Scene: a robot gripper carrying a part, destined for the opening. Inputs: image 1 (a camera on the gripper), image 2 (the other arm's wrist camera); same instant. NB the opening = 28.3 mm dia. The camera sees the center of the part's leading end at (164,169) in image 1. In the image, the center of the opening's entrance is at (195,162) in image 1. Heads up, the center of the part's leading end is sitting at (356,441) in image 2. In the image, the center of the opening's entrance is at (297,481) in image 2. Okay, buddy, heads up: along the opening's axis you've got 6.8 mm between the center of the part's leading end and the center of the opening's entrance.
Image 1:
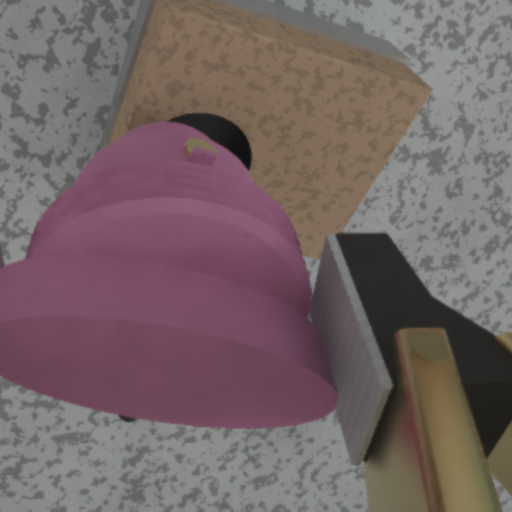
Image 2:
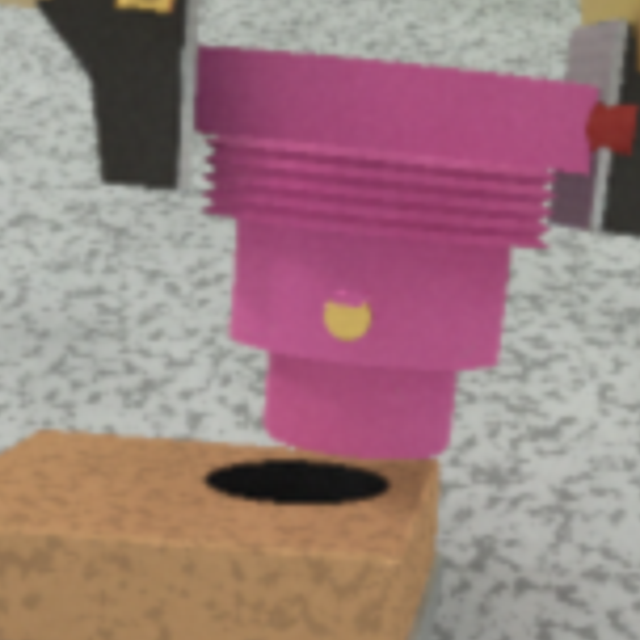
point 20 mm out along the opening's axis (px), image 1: (206,214)
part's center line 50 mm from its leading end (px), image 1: (165,365)
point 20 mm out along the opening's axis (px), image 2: (300,347)
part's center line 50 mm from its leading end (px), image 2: (388,82)
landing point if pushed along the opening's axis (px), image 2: (354,485)
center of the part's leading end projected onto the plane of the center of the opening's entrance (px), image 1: (162,153)
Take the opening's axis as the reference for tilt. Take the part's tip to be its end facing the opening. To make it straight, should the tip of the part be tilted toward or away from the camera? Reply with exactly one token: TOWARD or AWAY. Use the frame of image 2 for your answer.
AWAY
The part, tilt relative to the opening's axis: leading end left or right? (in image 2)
left
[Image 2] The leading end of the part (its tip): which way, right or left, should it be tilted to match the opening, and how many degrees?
Right, 3°
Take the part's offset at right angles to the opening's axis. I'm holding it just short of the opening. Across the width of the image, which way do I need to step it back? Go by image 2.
To the left.
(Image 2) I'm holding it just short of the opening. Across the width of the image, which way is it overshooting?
To the right.
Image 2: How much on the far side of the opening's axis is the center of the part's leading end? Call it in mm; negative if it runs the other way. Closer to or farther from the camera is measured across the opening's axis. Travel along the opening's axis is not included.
-1.5
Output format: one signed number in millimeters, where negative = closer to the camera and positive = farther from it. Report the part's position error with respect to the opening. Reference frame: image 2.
-1.5
